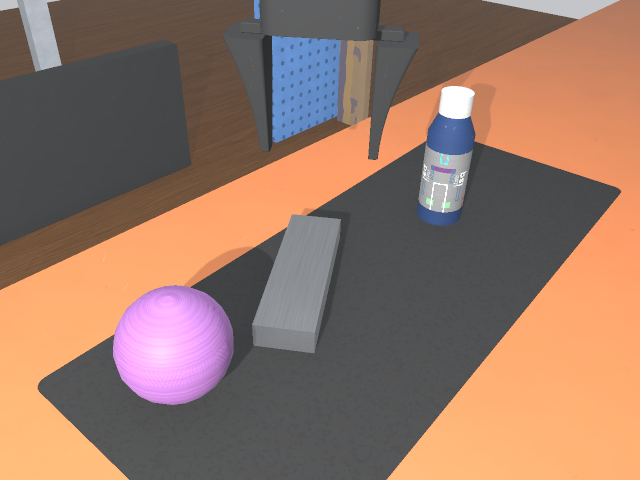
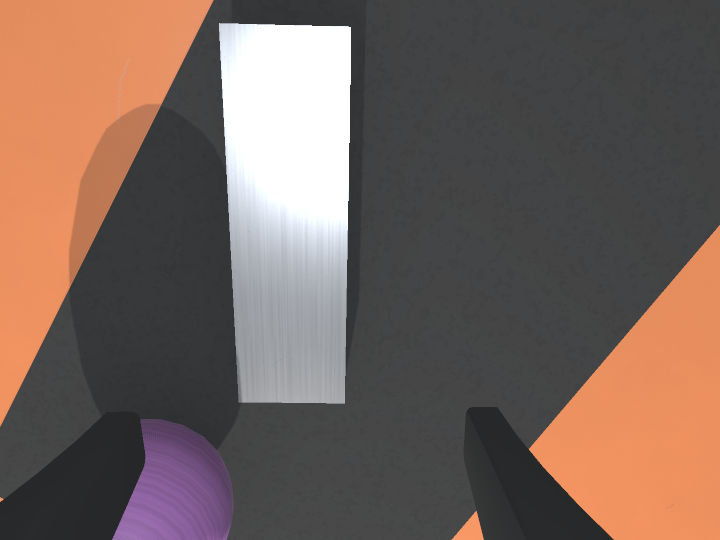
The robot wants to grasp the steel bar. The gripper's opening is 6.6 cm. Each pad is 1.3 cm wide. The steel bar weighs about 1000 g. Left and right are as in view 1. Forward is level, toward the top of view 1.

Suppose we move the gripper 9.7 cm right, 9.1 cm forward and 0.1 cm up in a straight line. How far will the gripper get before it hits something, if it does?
All the way
